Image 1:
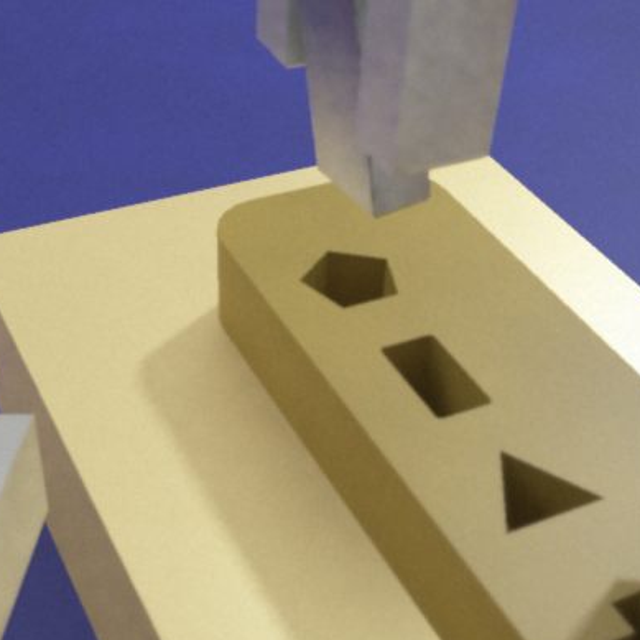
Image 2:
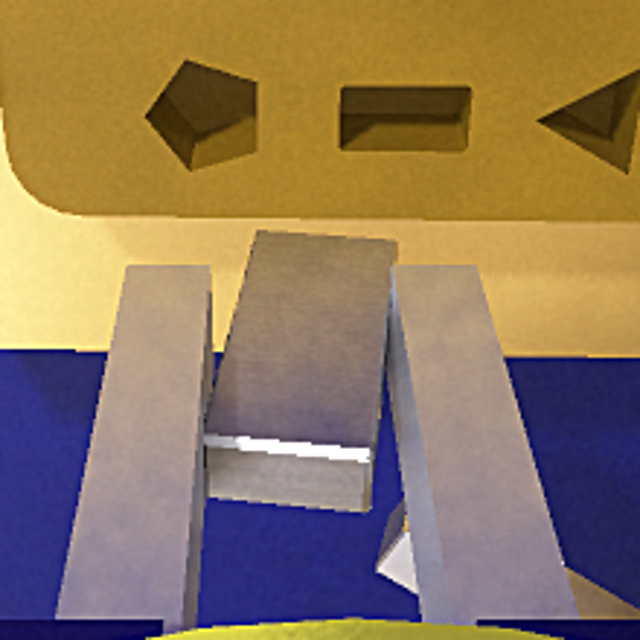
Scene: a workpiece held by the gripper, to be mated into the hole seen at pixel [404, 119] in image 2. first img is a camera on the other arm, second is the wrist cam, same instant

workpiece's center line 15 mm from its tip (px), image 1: (364, 88)
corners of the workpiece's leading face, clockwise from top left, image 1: (322, 174), (369, 158), (426, 201), (376, 219)
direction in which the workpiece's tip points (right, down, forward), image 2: [0.15, -0.62, 0.77]
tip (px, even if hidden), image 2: (326, 261)
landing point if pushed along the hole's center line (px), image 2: (323, 166)
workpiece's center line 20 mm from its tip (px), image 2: (307, 358)
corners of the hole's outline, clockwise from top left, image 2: (340, 85), (473, 86), (467, 152), (338, 150)
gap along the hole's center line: 29.5 mm
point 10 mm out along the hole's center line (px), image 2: (409, 146)
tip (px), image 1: (372, 187)
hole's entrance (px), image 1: (435, 375)
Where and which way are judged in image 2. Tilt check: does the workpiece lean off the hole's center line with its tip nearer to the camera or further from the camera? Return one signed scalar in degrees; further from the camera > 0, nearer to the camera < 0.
-6
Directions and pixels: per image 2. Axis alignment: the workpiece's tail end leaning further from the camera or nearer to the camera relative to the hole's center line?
further
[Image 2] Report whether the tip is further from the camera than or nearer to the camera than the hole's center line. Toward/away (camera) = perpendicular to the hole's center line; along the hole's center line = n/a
further
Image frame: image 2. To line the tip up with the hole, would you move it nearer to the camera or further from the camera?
nearer
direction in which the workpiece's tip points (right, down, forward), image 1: [0.11, 0.74, 0.66]
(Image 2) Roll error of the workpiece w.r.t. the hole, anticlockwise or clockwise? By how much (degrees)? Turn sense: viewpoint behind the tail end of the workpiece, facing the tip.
0°
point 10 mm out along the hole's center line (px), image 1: (442, 325)
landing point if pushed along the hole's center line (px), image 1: (358, 345)
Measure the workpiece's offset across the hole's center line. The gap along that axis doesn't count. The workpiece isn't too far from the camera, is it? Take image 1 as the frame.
Yes, it is.
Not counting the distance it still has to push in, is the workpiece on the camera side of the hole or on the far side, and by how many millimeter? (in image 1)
On the far side, 5.4 mm.
